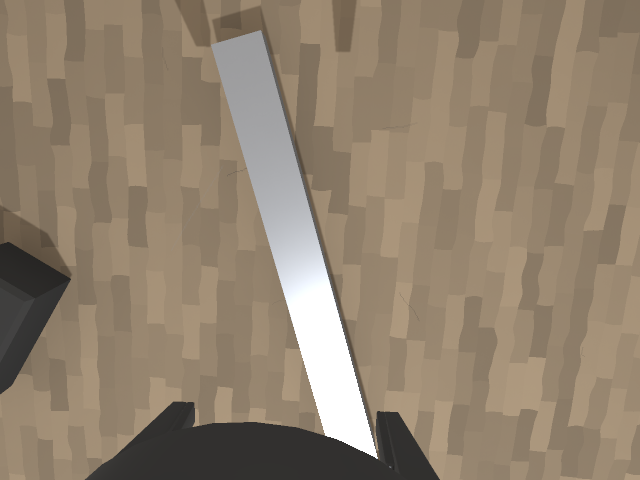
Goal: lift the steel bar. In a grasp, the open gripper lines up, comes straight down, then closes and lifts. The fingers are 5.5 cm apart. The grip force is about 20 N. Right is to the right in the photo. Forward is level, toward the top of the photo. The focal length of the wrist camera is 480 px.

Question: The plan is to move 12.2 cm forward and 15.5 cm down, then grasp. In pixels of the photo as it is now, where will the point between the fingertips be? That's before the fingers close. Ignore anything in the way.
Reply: (307, 68)

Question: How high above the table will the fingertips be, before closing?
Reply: 0.4 cm

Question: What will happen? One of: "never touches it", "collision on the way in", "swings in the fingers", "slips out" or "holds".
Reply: collision on the way in
